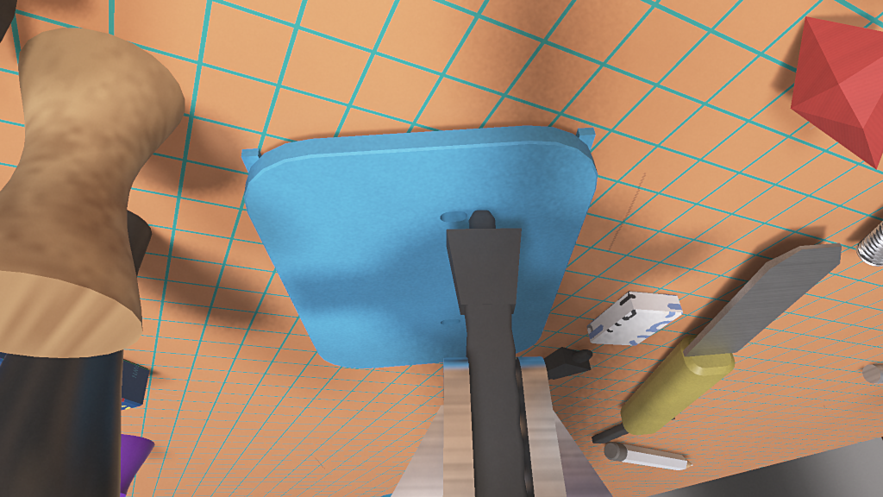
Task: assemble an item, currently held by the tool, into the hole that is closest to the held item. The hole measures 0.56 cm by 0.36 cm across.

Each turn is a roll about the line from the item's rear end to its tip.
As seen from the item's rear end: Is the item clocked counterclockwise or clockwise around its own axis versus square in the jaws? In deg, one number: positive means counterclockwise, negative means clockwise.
0
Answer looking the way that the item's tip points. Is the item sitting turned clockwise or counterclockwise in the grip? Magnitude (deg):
0 deg
